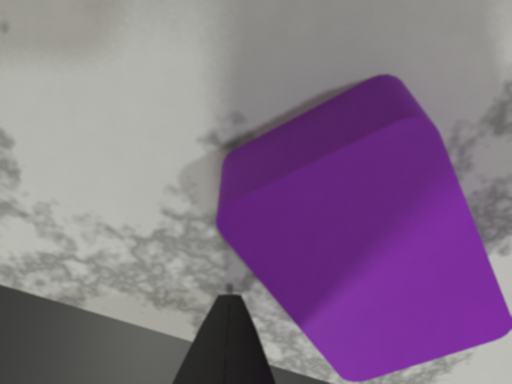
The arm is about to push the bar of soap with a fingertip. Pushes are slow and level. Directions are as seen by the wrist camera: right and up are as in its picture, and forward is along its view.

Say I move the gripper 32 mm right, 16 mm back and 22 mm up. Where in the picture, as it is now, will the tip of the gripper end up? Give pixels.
(339, 240)

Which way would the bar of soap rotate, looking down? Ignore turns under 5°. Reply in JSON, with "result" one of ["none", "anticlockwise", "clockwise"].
{"result": "none"}
